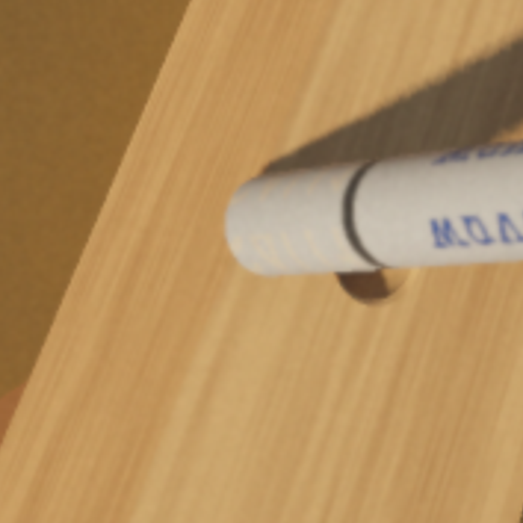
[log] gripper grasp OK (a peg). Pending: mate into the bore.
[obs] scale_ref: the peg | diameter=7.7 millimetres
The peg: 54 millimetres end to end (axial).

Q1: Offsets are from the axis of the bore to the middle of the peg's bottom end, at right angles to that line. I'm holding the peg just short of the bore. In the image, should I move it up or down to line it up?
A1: down
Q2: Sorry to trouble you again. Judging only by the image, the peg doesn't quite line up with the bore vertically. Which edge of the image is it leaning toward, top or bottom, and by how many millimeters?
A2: Top, 2.2 mm
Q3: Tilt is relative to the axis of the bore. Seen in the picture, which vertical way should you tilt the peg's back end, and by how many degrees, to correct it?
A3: Down, 2°
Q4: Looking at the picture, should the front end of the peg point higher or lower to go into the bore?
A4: higher
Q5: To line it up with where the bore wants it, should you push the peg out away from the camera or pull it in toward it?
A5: Push out
